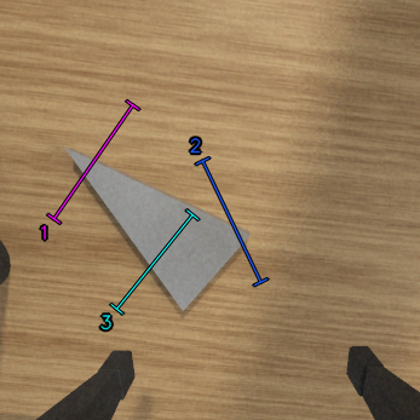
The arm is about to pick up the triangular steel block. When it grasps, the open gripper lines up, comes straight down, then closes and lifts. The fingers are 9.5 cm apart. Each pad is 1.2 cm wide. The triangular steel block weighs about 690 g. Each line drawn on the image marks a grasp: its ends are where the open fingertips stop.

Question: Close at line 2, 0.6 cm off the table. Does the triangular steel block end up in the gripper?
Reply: No.
